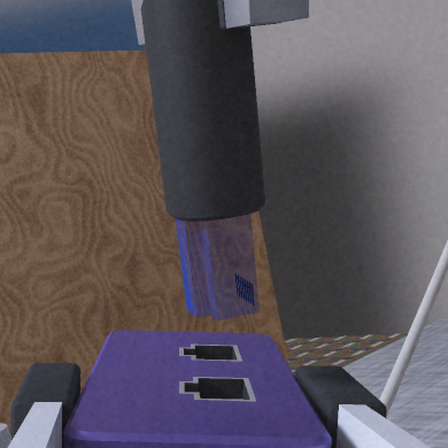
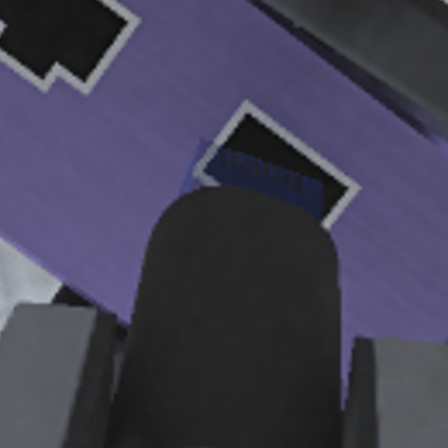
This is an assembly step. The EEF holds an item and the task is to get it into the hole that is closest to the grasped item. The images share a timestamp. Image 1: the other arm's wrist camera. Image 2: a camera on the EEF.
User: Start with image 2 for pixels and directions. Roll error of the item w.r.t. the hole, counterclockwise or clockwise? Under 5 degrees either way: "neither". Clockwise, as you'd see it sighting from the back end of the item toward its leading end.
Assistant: Counterclockwise
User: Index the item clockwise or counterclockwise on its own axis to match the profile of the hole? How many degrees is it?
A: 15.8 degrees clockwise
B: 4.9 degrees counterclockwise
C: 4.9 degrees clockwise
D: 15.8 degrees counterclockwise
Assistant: A
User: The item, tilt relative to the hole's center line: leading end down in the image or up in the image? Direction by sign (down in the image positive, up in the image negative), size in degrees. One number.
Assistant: -11.2
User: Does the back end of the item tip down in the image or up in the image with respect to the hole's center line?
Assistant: Down
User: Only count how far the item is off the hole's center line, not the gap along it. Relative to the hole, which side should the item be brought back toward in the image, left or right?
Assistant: Right
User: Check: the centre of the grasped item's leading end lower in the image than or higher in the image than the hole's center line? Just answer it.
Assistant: Higher
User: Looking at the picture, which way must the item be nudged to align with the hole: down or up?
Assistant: Down
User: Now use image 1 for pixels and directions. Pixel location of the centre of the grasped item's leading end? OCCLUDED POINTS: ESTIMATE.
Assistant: (225, 307)
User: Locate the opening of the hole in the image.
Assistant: (222, 388)
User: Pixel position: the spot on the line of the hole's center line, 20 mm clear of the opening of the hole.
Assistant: (227, 257)
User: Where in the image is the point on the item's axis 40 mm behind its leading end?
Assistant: (196, 31)
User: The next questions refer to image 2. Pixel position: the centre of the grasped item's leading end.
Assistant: (249, 191)
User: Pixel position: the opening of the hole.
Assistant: (275, 179)
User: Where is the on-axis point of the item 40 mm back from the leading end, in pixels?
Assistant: (225, 428)
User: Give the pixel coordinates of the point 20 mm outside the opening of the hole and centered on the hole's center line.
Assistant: (265, 229)
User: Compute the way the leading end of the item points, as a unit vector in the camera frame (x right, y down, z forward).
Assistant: [0.01, -0.49, 0.87]
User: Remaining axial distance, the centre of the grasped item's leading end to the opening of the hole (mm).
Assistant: 12.1 mm
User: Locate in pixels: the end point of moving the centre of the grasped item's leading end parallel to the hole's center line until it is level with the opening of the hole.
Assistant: (256, 163)
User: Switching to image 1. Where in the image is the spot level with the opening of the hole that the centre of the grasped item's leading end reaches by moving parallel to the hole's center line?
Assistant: (222, 384)
